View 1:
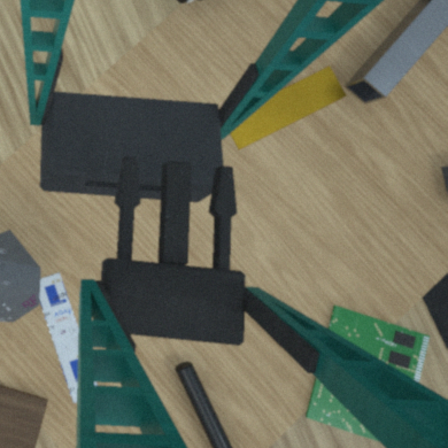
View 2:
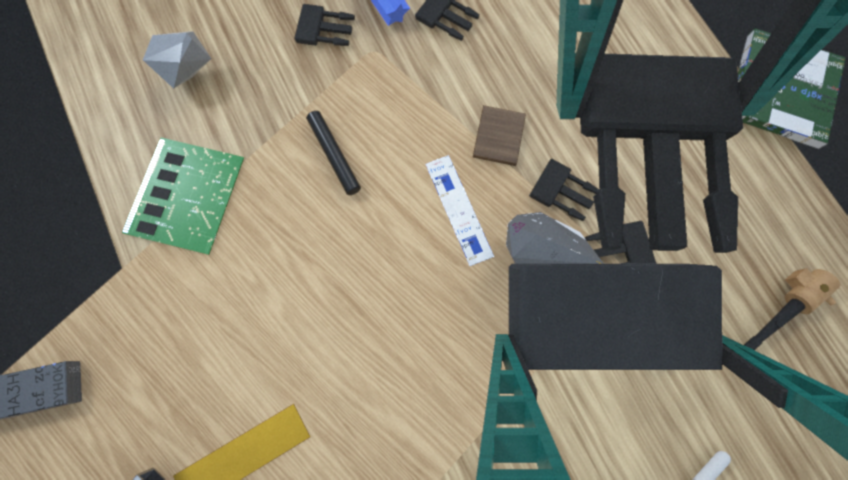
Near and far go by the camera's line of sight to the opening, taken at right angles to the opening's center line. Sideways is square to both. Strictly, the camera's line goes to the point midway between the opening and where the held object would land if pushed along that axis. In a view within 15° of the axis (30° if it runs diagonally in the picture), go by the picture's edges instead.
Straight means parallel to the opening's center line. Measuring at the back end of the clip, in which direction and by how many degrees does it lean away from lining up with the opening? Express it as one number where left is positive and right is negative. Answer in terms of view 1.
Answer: +5°
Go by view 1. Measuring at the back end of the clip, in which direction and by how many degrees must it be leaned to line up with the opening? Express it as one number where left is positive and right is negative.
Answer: -5°
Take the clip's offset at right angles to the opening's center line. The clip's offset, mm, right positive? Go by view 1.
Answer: 11.5 mm
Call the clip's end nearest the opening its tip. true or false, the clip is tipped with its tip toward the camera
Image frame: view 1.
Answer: true
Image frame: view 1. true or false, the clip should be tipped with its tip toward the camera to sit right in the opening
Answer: false
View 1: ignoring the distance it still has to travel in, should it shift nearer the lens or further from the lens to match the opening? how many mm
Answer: further from the lens, 31.4 mm
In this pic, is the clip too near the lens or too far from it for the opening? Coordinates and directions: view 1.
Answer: Too near
